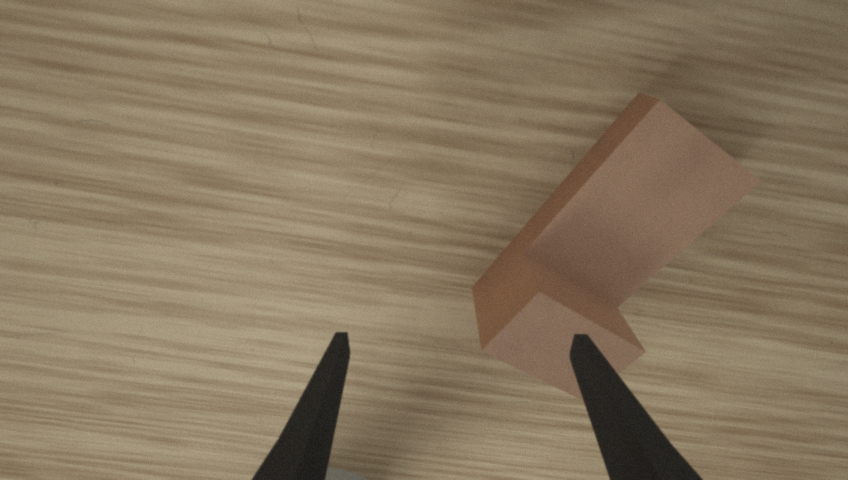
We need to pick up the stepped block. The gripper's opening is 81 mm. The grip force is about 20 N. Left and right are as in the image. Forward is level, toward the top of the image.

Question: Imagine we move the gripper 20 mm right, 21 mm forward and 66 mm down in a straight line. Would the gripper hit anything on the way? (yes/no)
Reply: yes
